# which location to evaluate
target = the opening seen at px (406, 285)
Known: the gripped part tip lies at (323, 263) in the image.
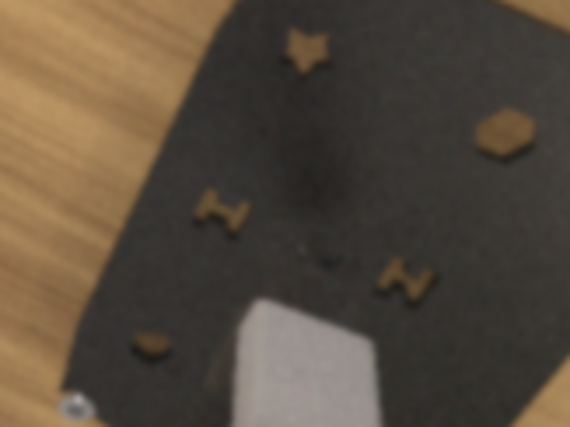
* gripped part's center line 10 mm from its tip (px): (310, 298)
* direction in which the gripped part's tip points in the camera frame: [0.21, -0.37, 0.91]
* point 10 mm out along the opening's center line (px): (410, 330)
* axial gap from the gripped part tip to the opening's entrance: 7.3 mm
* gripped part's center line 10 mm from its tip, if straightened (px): (324, 311)
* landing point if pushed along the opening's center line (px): (323, 232)
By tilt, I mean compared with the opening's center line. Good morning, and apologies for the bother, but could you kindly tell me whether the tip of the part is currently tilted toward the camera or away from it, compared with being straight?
Away
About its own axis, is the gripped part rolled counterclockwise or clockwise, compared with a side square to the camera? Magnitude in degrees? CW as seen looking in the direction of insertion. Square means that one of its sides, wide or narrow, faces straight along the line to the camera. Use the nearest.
clockwise, 10 degrees
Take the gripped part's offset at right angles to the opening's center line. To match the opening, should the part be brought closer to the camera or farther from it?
Farther
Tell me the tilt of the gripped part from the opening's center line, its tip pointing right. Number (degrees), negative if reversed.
10
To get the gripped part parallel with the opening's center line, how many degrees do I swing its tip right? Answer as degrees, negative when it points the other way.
-10
